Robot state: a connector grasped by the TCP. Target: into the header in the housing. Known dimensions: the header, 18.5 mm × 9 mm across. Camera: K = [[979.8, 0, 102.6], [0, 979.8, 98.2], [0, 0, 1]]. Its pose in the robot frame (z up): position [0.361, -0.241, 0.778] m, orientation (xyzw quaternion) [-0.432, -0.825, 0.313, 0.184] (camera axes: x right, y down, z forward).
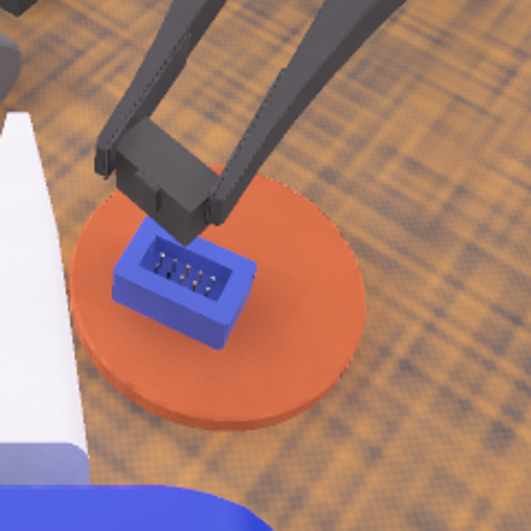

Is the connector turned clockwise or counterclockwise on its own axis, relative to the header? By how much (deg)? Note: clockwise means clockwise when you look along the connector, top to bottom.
clockwise, 19 degrees

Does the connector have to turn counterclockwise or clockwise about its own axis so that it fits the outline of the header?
counterclockwise

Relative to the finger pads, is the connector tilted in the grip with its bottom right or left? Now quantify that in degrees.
right, 1 degree

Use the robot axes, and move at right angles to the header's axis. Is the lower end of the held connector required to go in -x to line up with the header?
yes

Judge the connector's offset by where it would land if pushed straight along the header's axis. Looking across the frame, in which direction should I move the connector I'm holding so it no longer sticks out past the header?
To the right.

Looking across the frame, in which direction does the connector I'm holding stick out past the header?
To the left.

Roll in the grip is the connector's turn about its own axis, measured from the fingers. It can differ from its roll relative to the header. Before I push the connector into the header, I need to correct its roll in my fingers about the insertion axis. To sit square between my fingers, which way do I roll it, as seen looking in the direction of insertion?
Counterclockwise

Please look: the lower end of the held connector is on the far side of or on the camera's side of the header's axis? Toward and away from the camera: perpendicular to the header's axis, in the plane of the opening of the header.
camera's side

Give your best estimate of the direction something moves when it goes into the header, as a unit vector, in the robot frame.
[0.00, 0.00, -1.00]

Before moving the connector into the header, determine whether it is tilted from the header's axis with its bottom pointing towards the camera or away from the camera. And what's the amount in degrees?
away, 6 degrees

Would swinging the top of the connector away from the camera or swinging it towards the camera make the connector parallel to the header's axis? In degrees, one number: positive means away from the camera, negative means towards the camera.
6

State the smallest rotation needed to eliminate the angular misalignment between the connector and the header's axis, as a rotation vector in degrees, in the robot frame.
[0, -7, 0]

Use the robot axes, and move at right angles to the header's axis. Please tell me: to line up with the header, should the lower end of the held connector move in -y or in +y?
+y

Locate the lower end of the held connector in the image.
[165, 203]

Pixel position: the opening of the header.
[185, 267]

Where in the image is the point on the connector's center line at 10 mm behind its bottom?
[167, 175]

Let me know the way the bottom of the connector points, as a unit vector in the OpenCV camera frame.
[0.03, 0.60, 0.80]

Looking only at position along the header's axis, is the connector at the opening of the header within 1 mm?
no

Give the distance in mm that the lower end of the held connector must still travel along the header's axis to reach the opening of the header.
30.0 mm

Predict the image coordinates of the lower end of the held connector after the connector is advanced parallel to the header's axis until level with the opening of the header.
[154, 289]
